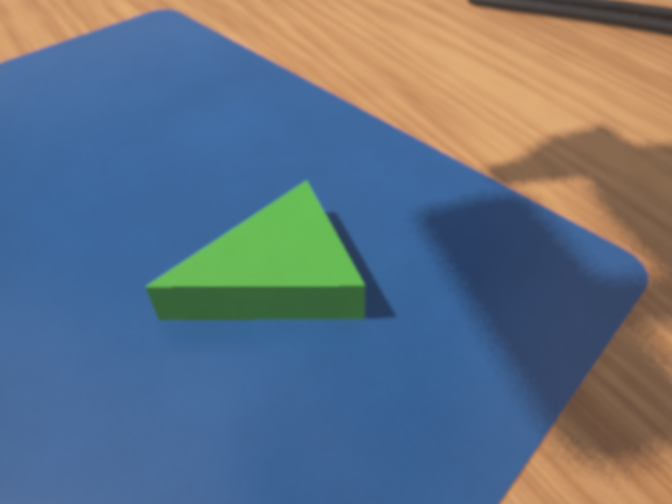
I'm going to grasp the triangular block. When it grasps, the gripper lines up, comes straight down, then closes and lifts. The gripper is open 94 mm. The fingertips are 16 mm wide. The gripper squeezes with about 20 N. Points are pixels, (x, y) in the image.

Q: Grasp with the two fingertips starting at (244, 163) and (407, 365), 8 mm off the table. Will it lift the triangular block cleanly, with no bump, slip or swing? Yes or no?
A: Yes
